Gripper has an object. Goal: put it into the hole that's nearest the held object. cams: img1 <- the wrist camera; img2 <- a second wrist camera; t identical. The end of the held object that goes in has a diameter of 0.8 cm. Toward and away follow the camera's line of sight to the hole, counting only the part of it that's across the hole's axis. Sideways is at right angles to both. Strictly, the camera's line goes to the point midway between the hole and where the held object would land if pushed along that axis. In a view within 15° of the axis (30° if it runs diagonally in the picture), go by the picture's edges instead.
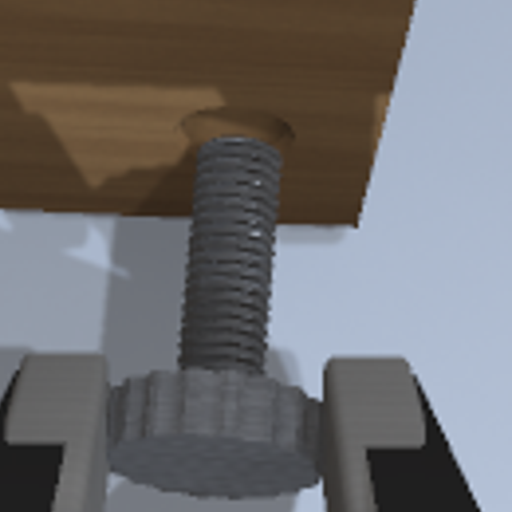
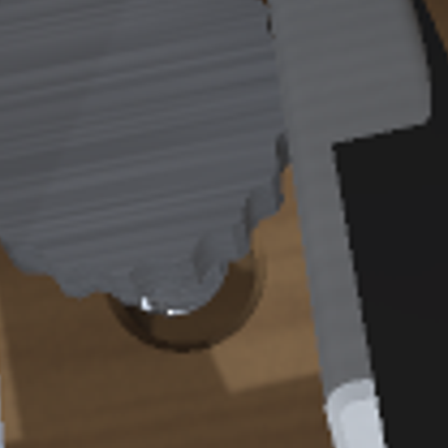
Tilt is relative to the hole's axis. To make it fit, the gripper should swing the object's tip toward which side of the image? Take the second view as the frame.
Right
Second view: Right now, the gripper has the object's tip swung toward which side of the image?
Left
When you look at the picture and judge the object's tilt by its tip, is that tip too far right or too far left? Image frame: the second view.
The tip is too far left.
